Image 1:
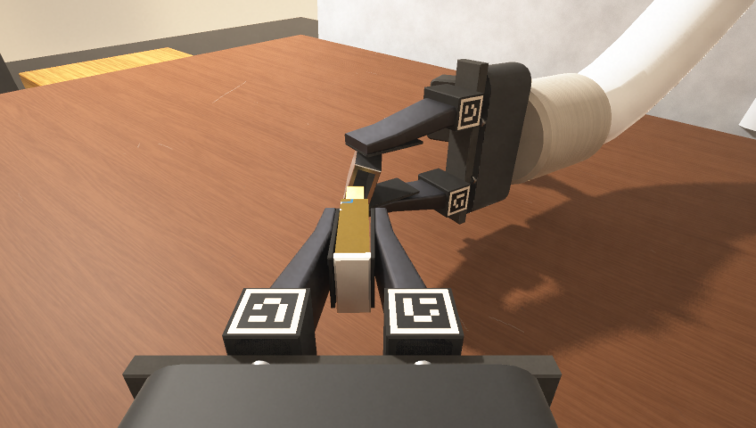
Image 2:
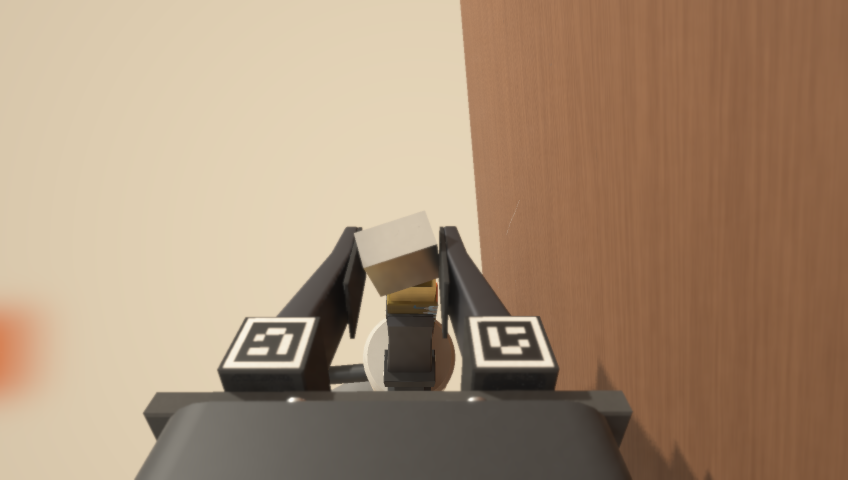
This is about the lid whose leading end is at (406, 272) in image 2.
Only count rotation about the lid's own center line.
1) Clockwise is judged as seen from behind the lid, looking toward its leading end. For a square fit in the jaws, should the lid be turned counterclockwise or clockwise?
clockwise
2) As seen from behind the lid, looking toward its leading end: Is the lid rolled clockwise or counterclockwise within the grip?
counterclockwise
